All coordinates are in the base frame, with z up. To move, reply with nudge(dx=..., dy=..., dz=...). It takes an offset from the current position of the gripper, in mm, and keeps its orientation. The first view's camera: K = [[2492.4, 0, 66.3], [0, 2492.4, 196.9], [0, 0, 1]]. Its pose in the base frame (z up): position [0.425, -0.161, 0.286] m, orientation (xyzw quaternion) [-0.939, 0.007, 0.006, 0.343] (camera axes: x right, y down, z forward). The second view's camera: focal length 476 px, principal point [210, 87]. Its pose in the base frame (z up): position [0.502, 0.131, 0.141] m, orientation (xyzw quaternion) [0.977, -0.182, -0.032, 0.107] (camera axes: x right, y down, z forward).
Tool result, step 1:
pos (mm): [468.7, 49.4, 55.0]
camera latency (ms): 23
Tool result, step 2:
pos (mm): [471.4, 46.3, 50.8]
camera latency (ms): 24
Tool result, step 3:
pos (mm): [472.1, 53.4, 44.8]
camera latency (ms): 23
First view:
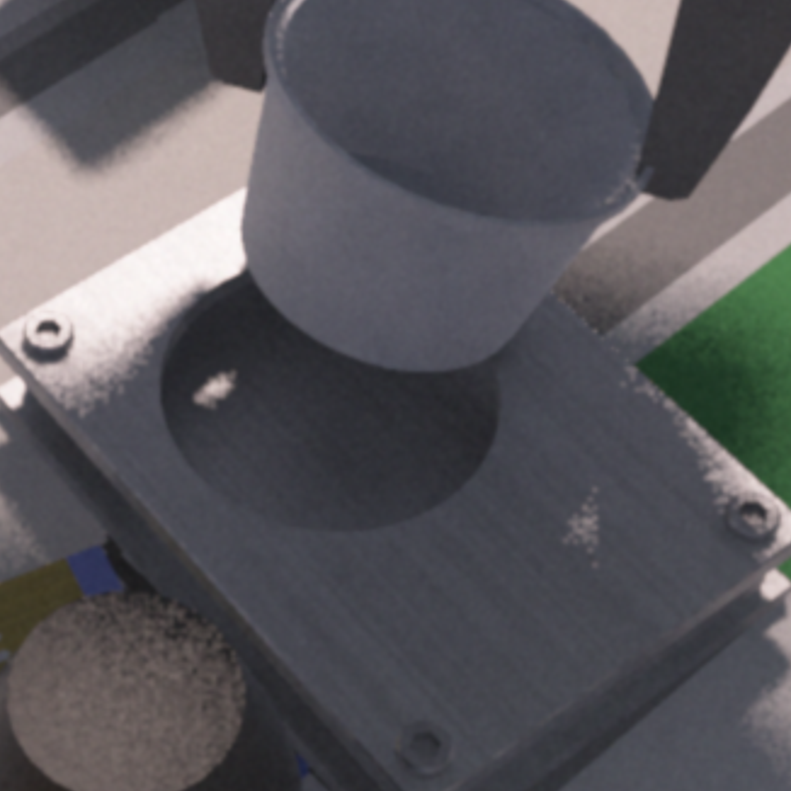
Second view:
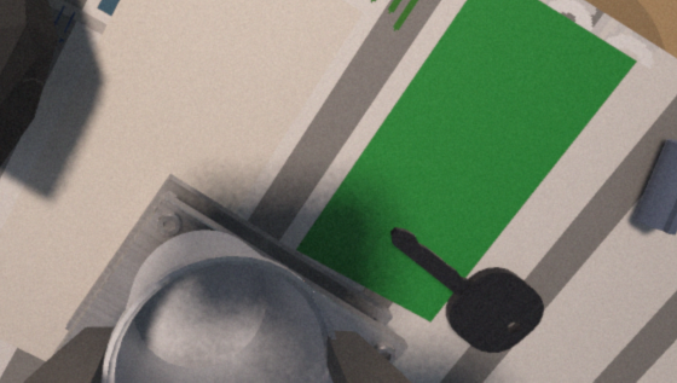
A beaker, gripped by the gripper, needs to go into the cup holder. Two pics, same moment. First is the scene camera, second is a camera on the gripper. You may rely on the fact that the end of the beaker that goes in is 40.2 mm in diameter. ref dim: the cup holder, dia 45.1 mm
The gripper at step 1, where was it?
[468.7, 49.4, 55.0]

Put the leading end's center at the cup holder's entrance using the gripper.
nudge(dx=-8.2, dy=-17.3, dz=-5.4)

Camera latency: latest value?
23 ms

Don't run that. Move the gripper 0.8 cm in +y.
nudge(dx=0.0, dy=8.0, dz=0.0)
